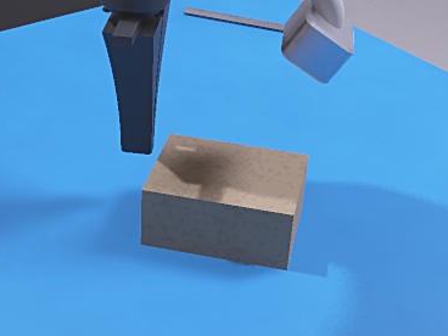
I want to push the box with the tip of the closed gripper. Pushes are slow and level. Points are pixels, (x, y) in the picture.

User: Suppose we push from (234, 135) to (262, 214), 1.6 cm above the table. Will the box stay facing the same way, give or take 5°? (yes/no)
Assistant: no
